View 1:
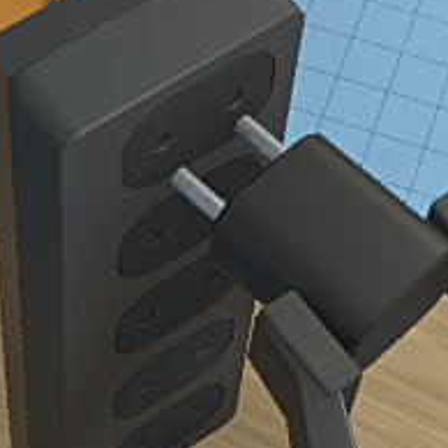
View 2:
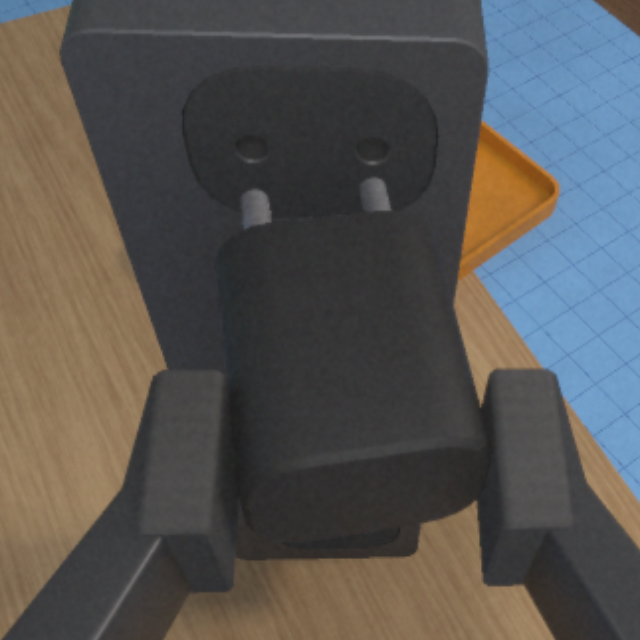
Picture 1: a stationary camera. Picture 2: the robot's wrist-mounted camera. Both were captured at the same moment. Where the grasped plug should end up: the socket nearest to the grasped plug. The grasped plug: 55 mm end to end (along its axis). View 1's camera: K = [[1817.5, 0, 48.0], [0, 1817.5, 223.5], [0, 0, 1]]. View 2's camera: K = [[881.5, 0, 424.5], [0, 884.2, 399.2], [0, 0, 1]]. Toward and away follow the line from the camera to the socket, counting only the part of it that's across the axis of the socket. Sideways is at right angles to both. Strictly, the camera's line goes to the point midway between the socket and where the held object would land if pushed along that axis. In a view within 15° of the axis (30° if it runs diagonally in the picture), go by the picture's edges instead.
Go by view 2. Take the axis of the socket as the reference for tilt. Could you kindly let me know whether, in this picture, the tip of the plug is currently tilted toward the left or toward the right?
The tip is tilted toward the left.
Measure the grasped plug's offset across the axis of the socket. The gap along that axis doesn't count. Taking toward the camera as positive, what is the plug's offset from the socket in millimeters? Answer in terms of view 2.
-5.0 mm
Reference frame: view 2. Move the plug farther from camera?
No
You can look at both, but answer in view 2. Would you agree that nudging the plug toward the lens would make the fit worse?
No
